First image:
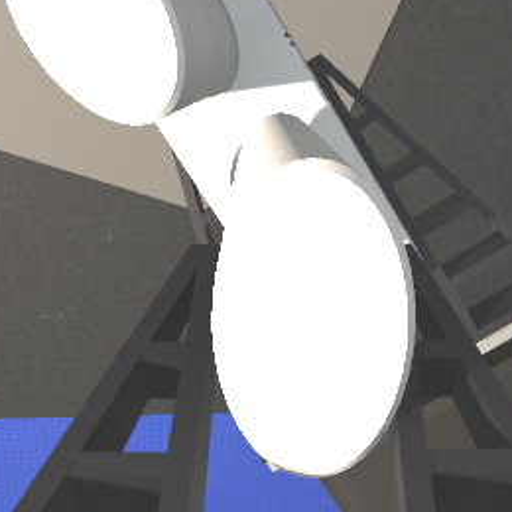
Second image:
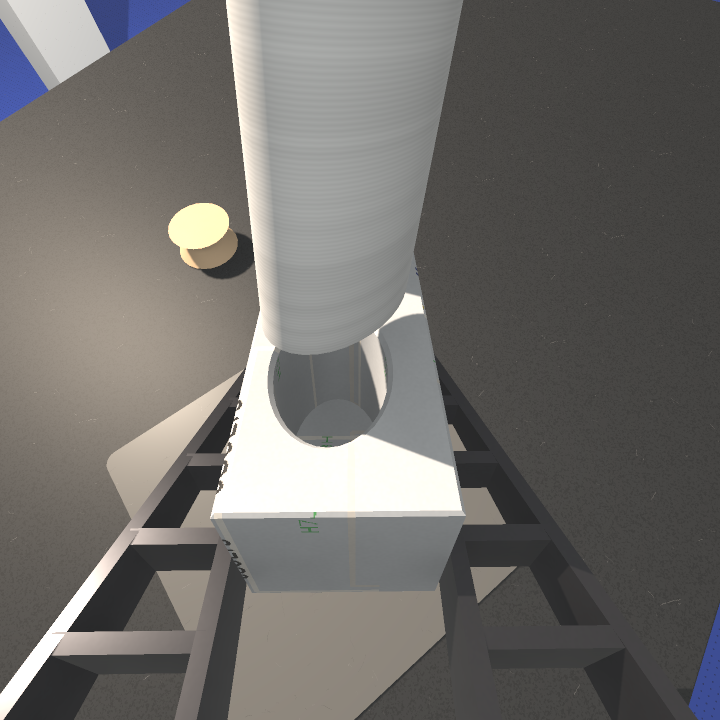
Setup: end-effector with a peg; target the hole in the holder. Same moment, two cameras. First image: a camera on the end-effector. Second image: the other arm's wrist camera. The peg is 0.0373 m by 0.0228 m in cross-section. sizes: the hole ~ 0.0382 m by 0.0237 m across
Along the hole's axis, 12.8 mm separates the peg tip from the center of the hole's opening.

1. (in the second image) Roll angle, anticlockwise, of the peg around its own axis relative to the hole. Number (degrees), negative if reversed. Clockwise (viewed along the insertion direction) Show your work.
Across its leading end, its midline runs from (296, 280) to (385, 318)
Matched to the hole, that would run from (286, 295) to (391, 301)
So it's rolled about 31° clockwise
Final answer: -31

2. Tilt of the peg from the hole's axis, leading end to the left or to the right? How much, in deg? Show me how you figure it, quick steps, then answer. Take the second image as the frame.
Leading end at (339, 298)
30 mm back along its center line: (349, 131)
If it were straight, that would be at (333, 130)
The difference has a component of 16.0 px to the right
At about 6.93 px/mm, that's 16.0 / 6.93 = 2.3 mm
Its back end leans asin(2.3 / 30) = 4° that way, so its leading end points to the left
Final answer: left, 4°

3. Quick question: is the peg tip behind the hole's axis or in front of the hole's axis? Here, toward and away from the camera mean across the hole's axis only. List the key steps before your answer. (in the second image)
Leading end at (339, 298), hole at (330, 366)
Gap along the axis ≈ 12.8 mm
Pushed straight in, it lands at (341, 346)
Its miss has a component of 19.2 px away from the viewer
Scale that way ≈ 3.31 px/mm
Offset = 19.2 / 3.31 = 5.8 mm
Final answer: behind

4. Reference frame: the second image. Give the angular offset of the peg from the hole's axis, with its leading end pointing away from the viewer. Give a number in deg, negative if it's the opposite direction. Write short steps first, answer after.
If it were straight, the peg would be seen about 53° from end-on
It's seen about 53° from end-on
Its back end leans 53 - 53 = 0°
Final answer: 0

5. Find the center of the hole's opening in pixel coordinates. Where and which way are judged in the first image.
(290, 206)

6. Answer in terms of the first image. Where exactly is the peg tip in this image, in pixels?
(282, 190)

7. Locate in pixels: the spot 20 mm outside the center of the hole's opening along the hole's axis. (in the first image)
(287, 221)

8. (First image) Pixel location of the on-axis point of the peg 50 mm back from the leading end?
(291, 227)

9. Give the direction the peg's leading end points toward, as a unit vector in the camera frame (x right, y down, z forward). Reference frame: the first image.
[-0.09, -0.24, 0.97]

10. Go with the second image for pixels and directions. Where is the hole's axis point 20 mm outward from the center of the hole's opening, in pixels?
(325, 285)

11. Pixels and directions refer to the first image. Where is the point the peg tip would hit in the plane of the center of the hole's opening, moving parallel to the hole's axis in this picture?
(284, 182)

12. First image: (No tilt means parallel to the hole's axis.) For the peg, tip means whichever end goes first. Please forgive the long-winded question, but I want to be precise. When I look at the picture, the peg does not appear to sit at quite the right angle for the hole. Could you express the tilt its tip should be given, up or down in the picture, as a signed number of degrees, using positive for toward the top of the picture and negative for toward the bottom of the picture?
+2°
